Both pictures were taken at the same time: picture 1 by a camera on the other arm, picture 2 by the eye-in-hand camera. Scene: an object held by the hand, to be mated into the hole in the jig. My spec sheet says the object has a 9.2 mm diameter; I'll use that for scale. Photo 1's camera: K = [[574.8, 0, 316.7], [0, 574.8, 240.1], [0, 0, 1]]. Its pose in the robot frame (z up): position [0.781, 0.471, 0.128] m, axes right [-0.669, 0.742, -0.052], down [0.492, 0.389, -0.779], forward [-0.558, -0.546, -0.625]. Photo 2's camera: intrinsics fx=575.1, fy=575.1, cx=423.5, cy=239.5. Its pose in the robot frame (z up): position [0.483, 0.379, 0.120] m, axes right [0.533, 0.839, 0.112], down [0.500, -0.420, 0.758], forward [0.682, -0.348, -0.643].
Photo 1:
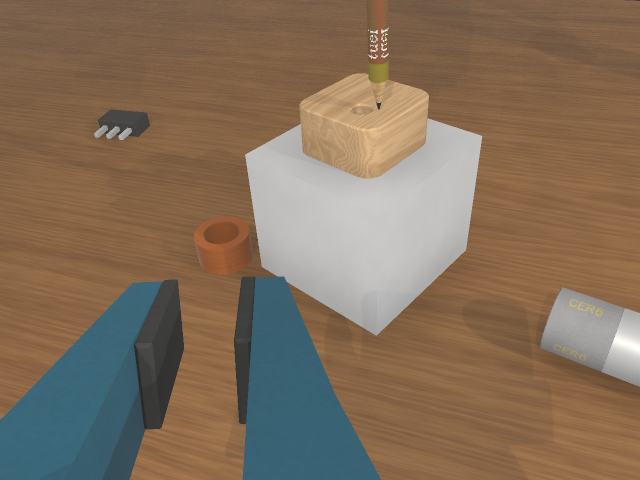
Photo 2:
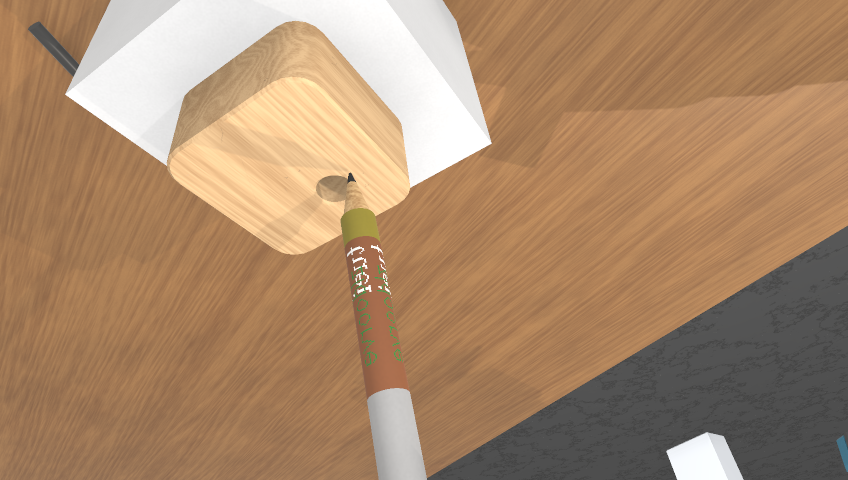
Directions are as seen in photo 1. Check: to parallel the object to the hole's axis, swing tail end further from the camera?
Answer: Yes
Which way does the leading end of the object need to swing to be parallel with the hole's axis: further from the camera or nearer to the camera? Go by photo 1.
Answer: Nearer
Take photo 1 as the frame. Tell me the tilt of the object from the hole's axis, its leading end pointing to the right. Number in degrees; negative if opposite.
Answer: 1
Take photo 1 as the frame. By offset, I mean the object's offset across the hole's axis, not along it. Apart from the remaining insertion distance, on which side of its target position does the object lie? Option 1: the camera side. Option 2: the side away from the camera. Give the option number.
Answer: 1
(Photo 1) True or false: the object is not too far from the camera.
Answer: True
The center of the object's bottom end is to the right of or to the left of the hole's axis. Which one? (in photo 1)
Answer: Right
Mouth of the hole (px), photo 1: [361, 109]
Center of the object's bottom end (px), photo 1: [378, 108]
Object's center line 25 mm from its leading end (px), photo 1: [378, 61]
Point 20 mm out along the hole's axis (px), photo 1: [361, 70]
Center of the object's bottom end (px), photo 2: [350, 173]
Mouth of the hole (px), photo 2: [334, 191]
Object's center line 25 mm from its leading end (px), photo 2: [362, 244]
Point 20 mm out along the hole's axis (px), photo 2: [335, 243]
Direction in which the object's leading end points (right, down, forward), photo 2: [-0.20, -0.78, 0.59]
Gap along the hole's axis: 1 mm
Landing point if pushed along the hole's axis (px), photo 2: [350, 171]
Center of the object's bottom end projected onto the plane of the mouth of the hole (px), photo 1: [378, 111]
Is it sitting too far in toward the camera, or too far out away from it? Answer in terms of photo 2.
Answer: Too far in toward the camera
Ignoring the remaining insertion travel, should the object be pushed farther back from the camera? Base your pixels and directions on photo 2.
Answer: Yes.
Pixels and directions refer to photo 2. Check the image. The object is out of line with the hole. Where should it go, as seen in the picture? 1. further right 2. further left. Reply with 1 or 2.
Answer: 2
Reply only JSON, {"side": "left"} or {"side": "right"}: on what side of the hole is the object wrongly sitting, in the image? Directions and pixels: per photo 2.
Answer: {"side": "right"}
